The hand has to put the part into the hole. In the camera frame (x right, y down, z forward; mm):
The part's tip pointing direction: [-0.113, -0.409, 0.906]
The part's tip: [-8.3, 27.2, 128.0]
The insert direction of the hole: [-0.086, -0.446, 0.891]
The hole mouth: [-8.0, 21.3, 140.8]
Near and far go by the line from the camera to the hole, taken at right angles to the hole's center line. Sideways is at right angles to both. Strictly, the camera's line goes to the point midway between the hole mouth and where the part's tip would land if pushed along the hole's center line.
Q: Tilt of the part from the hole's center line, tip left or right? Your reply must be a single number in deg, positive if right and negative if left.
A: -2

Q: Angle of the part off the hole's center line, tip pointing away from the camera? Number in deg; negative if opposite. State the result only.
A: 2

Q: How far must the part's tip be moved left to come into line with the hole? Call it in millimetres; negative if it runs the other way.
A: -1.5

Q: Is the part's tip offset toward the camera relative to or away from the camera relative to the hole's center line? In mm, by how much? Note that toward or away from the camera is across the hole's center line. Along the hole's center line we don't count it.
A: Toward, 0.5 mm
